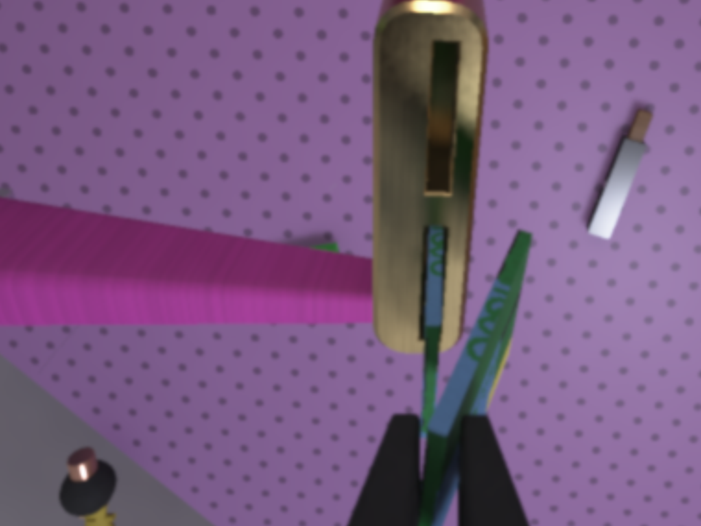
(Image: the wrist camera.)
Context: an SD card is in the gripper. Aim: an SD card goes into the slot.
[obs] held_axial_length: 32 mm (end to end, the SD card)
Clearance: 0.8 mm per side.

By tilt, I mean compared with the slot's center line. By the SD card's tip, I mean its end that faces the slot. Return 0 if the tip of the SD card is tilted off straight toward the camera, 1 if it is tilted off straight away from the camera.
1
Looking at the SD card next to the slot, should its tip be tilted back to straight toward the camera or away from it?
Its tip should be tilted back toward the camera.
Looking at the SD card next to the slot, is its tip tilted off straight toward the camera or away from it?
Its tip is tilted off away from the camera.
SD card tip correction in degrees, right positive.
-21
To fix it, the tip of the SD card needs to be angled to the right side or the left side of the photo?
It needs to be angled to the left side.
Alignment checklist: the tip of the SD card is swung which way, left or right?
right
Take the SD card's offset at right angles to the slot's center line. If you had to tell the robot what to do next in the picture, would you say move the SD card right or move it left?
I'd say move it left.
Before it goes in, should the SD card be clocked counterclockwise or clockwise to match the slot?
counterclockwise
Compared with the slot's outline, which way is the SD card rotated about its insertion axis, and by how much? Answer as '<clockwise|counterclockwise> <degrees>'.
clockwise 3
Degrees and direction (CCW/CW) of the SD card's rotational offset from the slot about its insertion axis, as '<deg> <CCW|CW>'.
3 CW
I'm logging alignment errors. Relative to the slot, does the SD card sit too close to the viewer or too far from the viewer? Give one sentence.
It sits too far from the viewer.
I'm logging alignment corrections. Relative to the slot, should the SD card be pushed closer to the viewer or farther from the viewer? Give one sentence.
It should be pushed closer to the viewer.
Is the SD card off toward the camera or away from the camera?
away from the camera
